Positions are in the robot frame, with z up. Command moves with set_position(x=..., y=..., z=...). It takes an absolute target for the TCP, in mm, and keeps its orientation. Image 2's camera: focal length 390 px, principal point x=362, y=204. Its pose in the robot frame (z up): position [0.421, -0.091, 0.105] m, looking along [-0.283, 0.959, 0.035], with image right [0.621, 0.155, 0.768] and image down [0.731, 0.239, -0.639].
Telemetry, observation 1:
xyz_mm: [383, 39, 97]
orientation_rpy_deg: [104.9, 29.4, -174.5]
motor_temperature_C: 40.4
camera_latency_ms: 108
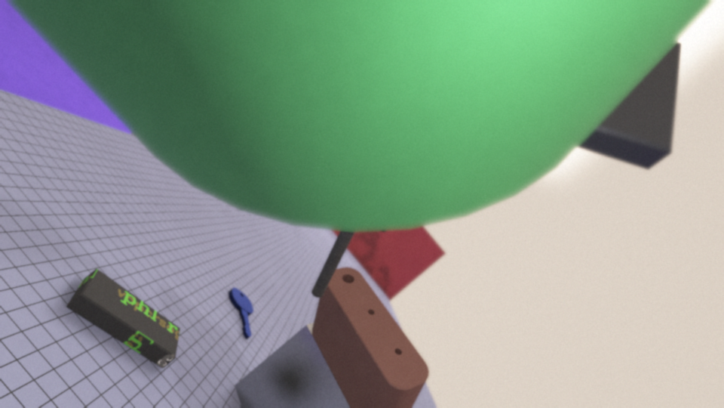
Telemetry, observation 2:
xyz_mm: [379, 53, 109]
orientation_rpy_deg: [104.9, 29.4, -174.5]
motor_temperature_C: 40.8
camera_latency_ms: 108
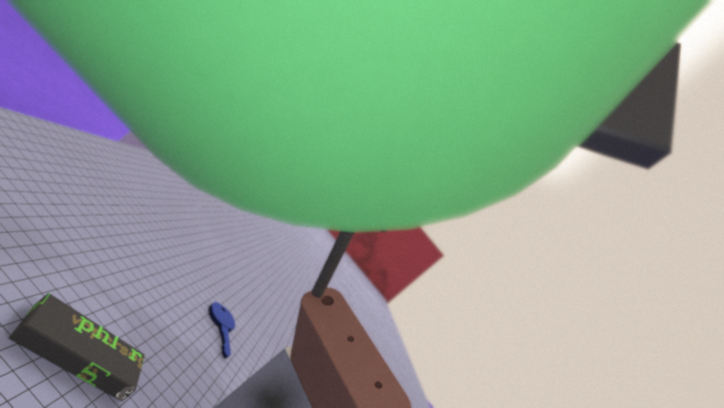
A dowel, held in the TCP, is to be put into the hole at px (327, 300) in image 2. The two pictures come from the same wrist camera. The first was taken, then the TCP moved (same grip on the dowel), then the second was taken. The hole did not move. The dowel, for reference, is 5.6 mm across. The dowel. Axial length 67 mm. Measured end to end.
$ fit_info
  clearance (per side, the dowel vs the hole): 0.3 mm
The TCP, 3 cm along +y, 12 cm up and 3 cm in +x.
set_position(x=409, y=83, z=229)

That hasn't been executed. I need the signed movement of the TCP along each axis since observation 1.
[-4, 14, 12]

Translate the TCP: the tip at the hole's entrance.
set_position(x=384, y=55, z=110)
